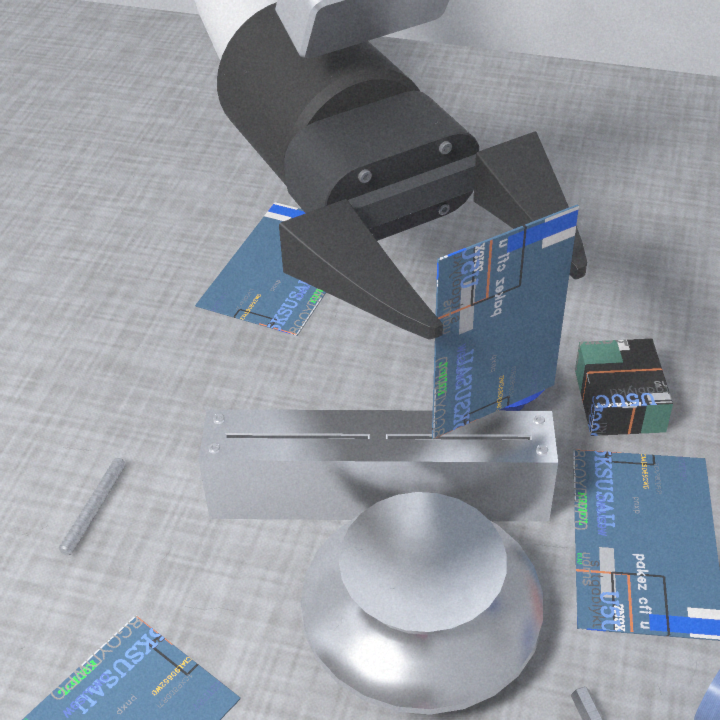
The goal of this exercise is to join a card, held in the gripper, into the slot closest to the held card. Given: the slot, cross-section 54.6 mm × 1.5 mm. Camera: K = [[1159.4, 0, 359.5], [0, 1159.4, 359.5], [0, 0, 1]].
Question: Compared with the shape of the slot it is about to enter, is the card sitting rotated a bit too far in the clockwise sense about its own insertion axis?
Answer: No
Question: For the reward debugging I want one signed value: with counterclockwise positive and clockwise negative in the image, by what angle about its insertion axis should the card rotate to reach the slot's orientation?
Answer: -30.7°
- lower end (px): [494, 411]
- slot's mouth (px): [458, 436]
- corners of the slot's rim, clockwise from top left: [389, 435], [528, 435], [528, 438], [389, 438]
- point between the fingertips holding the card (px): [511, 301]
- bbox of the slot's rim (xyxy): [389, 435, 528, 438]
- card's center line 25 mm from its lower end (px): [498, 364]
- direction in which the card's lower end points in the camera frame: [0.02, 0.70, 0.71]
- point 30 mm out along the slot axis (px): [461, 382]
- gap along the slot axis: 1.43 cm
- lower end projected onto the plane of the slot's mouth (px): [491, 436]
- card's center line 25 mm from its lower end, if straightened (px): [498, 364]
